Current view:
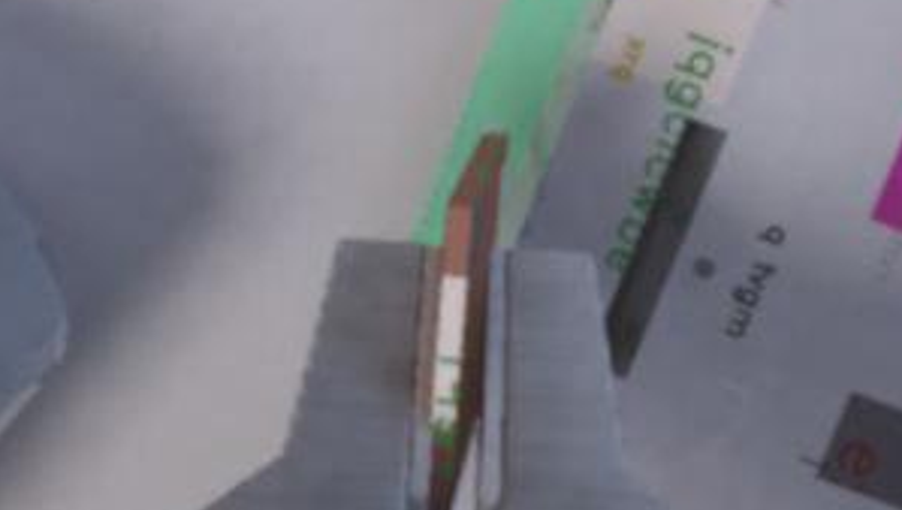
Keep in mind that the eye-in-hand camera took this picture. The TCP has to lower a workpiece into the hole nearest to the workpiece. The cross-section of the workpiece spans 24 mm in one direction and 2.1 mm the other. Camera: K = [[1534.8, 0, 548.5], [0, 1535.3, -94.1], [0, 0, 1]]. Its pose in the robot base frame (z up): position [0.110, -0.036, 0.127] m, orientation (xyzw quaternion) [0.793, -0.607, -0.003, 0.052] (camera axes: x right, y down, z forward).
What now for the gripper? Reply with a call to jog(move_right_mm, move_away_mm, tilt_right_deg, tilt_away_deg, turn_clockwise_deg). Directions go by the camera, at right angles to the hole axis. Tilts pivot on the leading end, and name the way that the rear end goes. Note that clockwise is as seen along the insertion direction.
jog(15.6, 4.1, 6, 4, 17)

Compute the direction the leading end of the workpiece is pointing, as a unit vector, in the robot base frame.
[-0.01, -0.12, -0.99]

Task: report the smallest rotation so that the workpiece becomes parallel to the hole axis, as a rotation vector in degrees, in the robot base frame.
[7, -1, 0]

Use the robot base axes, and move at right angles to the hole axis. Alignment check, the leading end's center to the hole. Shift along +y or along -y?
-y

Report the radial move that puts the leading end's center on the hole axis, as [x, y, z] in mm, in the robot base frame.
[3.8, -15.7, 0.0]

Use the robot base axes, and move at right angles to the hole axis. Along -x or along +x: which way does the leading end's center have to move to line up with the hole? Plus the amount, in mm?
3.8 mm +x
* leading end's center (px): (488, 250)
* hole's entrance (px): (656, 249)
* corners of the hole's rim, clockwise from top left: (687, 116), (728, 132), (625, 381), (584, 365)
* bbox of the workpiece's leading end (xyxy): [467, 124, 509, 375]
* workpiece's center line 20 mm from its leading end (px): (465, 314)
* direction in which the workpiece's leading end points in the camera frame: [0.05, -0.04, 1.00]
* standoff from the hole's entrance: 0.7 mm
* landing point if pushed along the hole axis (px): (487, 248)
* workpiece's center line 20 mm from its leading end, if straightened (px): (492, 325)
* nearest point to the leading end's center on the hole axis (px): (657, 251)
